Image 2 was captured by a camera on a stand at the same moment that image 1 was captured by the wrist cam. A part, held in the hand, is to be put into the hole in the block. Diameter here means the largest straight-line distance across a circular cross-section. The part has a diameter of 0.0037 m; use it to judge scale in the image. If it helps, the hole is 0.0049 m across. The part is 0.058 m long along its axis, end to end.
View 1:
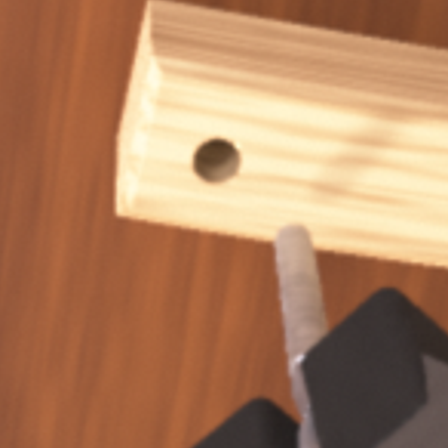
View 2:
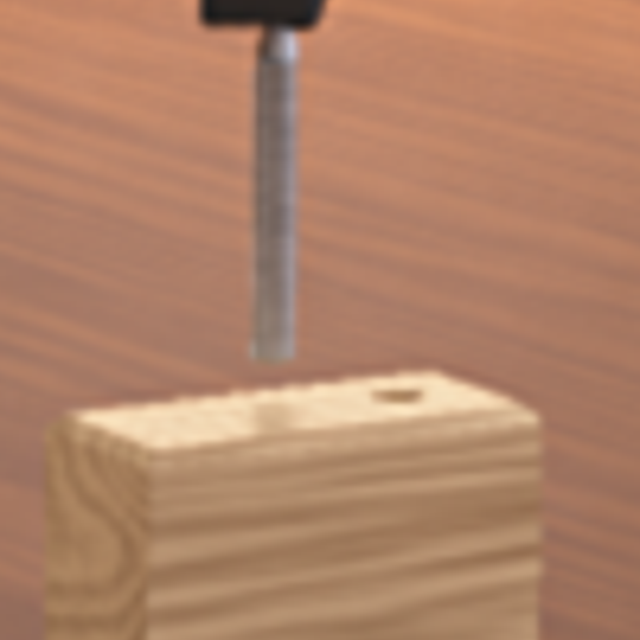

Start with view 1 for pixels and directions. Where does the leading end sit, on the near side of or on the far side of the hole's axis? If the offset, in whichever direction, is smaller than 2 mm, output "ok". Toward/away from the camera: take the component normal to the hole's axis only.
far side

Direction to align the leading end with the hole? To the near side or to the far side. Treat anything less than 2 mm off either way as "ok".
near side

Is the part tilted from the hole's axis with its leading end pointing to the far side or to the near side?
near side

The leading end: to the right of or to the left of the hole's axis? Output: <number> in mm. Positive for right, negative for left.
5.7

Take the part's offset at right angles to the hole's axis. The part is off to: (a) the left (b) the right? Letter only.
b

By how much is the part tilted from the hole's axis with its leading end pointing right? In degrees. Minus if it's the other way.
2.8

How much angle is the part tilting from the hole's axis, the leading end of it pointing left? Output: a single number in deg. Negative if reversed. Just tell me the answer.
-2.8
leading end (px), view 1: (292, 238)
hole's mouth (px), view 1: (217, 161)
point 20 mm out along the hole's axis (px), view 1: (230, 242)
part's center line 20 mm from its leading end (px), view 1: (307, 336)
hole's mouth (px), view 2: (397, 395)
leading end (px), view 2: (273, 361)
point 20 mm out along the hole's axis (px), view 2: (400, 167)
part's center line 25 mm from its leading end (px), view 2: (276, 71)
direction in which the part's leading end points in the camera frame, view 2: [-0.05, 0.99, 0.14]
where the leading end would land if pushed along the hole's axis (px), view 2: (272, 393)
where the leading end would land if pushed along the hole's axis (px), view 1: (289, 226)
